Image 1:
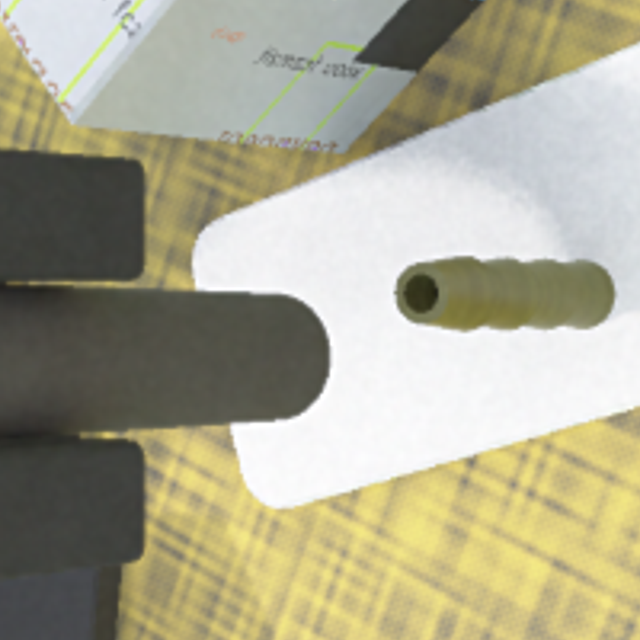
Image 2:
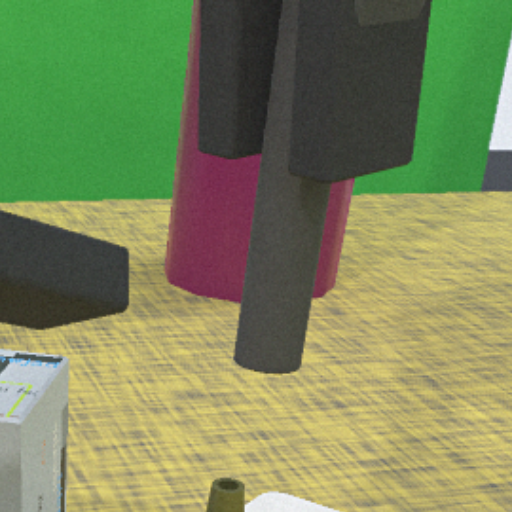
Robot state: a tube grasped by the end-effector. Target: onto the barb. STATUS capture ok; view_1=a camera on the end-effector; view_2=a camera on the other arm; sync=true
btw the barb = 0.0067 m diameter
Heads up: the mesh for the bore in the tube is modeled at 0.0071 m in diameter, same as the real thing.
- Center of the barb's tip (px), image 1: (421, 293)
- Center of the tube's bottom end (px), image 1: (277, 357)
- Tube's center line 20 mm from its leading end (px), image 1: (123, 359)
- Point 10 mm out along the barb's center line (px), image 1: (356, 293)
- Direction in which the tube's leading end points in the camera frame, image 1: [0.59, 0.01, 0.81]
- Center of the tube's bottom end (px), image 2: (266, 364)
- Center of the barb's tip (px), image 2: (228, 485)
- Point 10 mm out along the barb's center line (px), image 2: (234, 426)
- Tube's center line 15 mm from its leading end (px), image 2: (282, 258)
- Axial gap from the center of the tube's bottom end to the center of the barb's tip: 21 mm
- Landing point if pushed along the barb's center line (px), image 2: (251, 496)
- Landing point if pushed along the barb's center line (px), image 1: (424, 351)

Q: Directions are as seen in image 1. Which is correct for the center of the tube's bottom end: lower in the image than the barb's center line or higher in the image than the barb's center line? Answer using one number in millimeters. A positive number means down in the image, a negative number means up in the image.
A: 5

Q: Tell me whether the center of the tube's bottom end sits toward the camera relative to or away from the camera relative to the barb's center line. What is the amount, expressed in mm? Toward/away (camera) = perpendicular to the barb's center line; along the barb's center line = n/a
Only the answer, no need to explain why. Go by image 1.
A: 0 mm

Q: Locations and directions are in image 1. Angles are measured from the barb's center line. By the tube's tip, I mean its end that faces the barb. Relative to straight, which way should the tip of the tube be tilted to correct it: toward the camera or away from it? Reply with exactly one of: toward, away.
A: toward

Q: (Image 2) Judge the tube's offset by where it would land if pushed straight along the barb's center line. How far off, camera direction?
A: 3 mm too close to the camera.

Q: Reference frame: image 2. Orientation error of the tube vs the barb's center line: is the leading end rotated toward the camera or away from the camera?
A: Toward

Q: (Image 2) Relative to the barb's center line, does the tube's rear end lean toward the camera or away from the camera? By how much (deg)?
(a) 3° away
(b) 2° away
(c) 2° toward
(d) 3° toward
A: a
